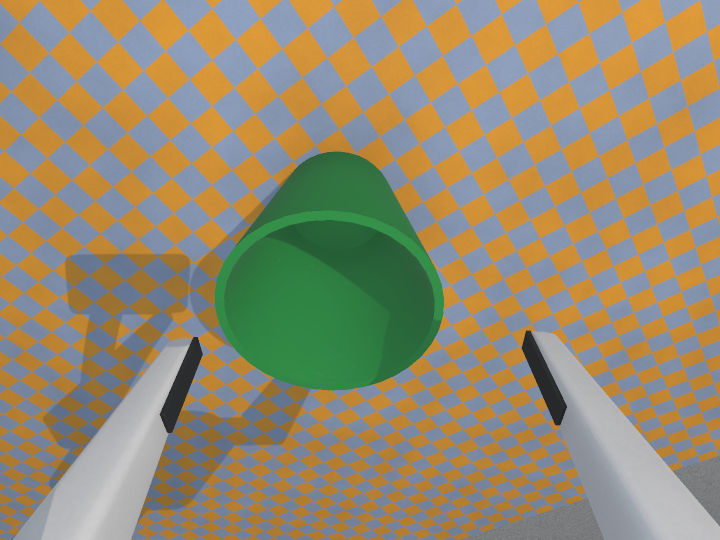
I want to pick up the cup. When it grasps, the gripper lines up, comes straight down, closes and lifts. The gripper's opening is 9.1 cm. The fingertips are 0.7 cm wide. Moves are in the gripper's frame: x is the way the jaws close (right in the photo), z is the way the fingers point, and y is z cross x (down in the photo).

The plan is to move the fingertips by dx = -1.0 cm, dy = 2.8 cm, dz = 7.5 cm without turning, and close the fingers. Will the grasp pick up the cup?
Yes
